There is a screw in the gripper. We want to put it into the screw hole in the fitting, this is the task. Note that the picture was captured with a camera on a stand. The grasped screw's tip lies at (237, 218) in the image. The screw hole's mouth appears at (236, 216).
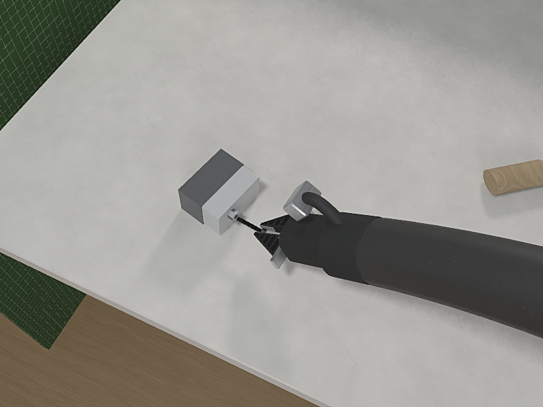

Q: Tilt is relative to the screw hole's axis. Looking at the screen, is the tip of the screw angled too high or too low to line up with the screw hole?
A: Too low
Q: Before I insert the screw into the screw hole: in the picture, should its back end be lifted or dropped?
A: Dropped
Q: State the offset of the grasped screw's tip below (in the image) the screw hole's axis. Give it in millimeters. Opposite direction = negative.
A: 0.6
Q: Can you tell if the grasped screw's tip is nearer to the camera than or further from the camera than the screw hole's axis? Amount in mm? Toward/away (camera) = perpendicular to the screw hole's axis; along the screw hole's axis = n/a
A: Hard to tell from this view: somewhere between 12.0 mm nearer and 6.0 mm further. A closer look or another angle would help.
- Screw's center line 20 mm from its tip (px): (251, 225)
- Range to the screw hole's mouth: 65.6 cm
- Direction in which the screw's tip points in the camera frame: [-0.86, -0.45, 0.24]
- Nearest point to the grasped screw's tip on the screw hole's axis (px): (237, 217)
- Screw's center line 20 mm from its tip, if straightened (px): (249, 227)
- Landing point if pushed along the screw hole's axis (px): (236, 217)
